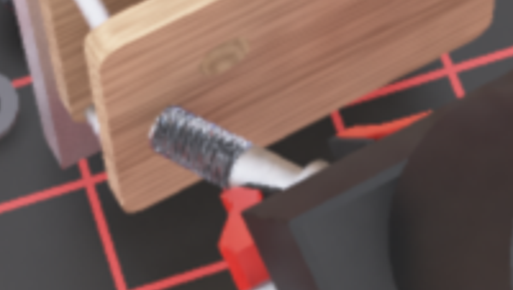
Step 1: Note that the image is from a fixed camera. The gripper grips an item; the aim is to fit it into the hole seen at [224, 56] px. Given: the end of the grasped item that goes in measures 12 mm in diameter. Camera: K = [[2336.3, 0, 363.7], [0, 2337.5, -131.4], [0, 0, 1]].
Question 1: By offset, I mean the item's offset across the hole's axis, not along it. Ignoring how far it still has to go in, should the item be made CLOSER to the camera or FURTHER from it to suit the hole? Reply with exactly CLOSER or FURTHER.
CLOSER

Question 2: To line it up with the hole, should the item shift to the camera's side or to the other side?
the camera's side

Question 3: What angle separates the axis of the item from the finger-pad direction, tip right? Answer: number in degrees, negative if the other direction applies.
-26.3

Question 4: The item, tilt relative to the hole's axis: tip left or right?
Left

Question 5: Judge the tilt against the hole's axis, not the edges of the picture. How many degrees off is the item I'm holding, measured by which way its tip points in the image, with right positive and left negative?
-28.2°

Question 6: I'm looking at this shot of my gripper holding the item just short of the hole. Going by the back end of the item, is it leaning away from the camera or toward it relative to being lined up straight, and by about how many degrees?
Toward the camera, 7.0°

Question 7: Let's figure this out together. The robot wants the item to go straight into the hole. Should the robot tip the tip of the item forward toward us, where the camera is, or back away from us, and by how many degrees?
Forward toward us, 7.0 degrees.
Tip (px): (164, 127)
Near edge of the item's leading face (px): (156, 117)
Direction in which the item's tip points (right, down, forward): [-0.82, -0.36, 0.44]
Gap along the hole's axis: 3.9 mm
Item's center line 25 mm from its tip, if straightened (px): (217, 218)
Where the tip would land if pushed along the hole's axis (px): (156, 113)
